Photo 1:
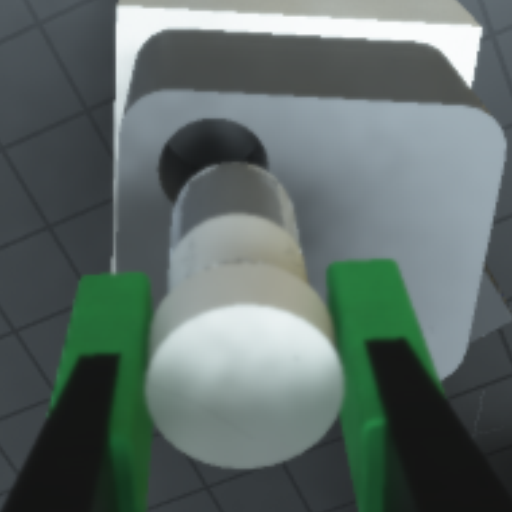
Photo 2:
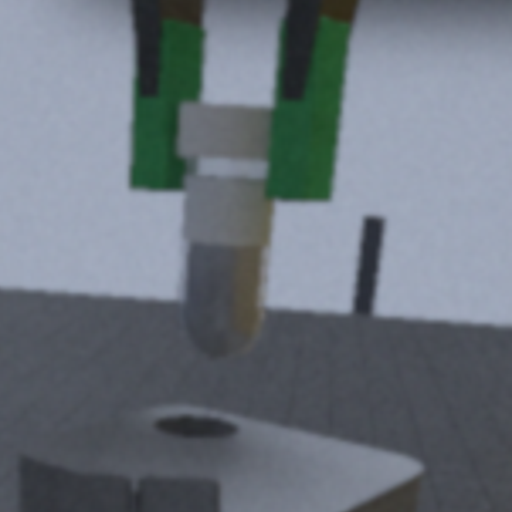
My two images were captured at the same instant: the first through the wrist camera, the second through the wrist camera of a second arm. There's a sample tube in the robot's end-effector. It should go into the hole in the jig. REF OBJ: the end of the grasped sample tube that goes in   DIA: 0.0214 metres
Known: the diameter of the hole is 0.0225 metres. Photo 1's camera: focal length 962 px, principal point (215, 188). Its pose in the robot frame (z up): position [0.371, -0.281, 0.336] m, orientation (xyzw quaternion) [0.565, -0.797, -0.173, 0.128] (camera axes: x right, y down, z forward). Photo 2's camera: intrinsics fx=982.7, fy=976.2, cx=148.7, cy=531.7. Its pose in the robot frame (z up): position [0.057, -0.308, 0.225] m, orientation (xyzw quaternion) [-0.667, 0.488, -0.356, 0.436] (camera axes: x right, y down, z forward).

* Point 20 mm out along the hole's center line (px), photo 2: (201, 349)
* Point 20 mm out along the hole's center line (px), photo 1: (214, 214)
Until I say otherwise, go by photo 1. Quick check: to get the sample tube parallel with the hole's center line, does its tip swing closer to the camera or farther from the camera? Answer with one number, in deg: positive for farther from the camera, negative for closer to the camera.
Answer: 0.0
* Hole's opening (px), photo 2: (196, 426)
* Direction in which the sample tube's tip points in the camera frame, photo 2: [-0.05, 0.93, 0.37]
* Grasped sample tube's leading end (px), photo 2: (216, 359)
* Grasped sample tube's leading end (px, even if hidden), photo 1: (231, 197)
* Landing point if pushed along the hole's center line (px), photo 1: (229, 159)
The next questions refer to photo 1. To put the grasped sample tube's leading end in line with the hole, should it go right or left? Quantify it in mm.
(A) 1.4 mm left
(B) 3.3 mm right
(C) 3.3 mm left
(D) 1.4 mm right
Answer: C
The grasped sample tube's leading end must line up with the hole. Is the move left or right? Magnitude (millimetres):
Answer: Left, 3.3 mm
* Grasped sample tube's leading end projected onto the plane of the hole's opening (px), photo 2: (211, 426)
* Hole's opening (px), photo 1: (213, 170)
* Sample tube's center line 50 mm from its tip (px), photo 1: (242, 353)
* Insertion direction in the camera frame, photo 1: [-0.01, -0.42, 0.91]
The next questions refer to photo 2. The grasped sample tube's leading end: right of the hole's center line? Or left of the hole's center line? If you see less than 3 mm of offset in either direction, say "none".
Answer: Right
